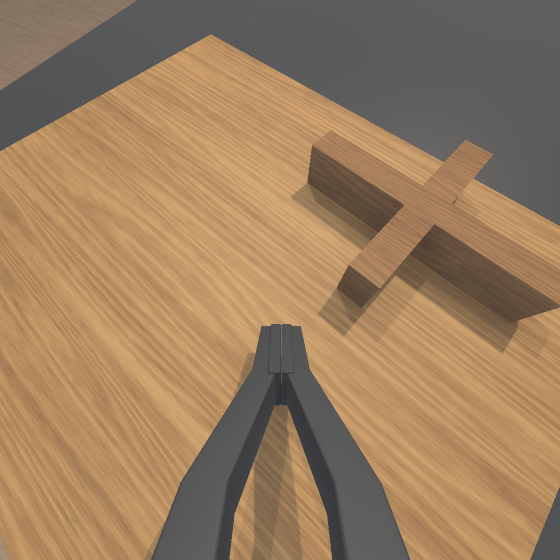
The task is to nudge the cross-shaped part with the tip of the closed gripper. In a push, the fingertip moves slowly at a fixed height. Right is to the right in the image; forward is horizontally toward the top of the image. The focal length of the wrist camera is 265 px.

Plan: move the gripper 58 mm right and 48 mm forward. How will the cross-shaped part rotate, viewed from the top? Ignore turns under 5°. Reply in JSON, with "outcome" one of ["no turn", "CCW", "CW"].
{"outcome": "no turn"}

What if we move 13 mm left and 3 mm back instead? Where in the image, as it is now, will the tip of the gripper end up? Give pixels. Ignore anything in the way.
[257, 345]
